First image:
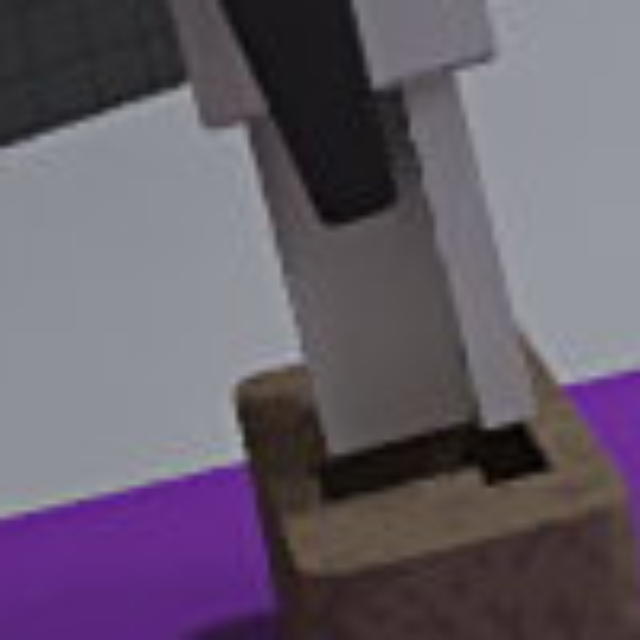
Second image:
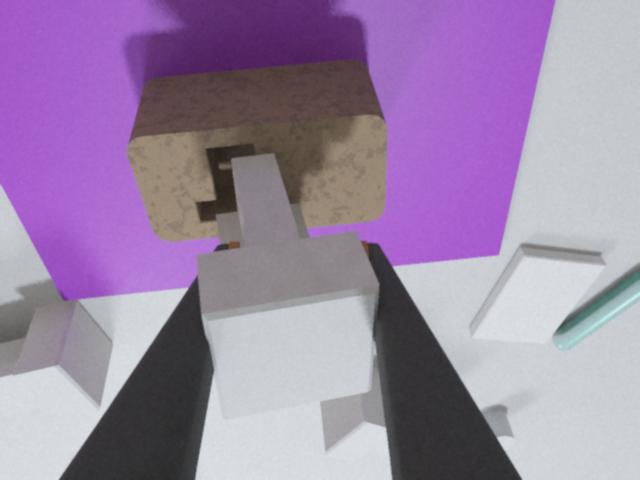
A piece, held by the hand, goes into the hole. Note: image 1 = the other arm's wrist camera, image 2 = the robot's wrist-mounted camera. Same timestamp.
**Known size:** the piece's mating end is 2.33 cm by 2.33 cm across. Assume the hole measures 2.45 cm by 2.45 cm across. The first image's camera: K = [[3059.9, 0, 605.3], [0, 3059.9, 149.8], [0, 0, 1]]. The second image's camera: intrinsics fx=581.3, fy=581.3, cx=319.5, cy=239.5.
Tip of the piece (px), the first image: [426, 419]
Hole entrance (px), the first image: [424, 458]
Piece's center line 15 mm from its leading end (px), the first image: [395, 294]
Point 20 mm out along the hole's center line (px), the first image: [393, 292]
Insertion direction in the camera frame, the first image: [0.16, 0.95, 0.28]
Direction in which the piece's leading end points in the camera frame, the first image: [0.23, 0.96, 0.16]
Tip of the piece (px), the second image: [256, 192]
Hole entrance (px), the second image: [236, 184]
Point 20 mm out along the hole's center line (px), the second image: [235, 233]
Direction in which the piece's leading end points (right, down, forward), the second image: [-0.22, -0.63, 0.75]
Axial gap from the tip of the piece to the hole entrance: 2.5 mm
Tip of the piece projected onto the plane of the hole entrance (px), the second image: [256, 186]
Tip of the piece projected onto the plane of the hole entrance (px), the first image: [430, 439]
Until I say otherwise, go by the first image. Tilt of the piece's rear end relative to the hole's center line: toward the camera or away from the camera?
Away
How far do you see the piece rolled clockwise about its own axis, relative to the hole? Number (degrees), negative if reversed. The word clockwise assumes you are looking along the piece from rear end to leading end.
+3
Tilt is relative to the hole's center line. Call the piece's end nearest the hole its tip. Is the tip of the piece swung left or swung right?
It's swung right.
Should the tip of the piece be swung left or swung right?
It should be swung left.
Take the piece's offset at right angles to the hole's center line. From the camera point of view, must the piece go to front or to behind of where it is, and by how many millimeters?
To front, 5.2 mm
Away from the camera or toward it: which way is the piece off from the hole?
away
